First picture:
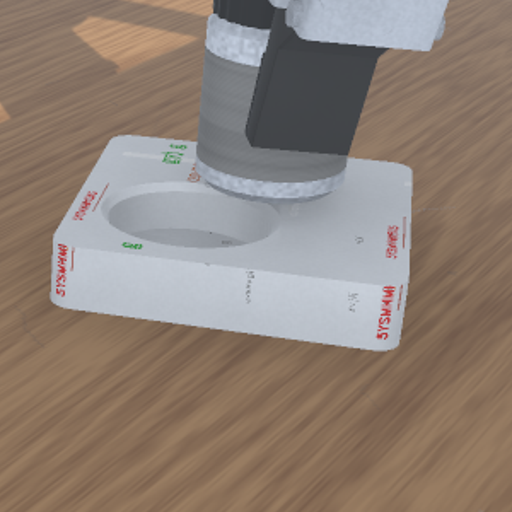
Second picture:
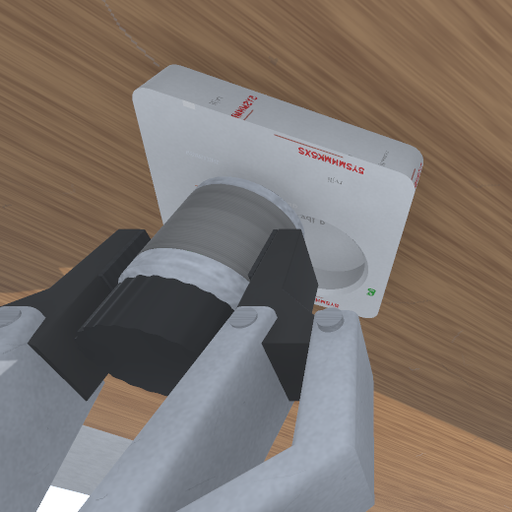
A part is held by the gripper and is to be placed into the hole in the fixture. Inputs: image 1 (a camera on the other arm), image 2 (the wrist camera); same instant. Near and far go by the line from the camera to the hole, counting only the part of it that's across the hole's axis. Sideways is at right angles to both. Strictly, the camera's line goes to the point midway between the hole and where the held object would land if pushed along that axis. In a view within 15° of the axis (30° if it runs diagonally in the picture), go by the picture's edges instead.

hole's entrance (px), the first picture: [189, 213]
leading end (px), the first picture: [268, 180]
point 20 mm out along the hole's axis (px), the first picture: [198, 113]
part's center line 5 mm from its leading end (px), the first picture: [270, 157]
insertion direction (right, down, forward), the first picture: [-0.01, 0.92, 0.40]
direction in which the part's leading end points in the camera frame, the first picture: [-0.01, 0.92, 0.40]
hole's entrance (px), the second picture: [311, 258]
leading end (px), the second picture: [253, 217]
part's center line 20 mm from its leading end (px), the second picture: [216, 271]
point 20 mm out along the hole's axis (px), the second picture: [286, 311]
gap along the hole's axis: 2.7 mm
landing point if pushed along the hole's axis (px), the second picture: [257, 211]
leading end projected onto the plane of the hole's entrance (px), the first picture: [266, 193]
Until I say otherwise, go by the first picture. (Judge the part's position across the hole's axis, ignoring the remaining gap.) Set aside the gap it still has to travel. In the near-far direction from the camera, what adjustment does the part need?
Move it nearer the camera.
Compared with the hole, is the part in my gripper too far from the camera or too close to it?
It's too far from the camera.
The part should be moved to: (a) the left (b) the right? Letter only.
a
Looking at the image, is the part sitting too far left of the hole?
No
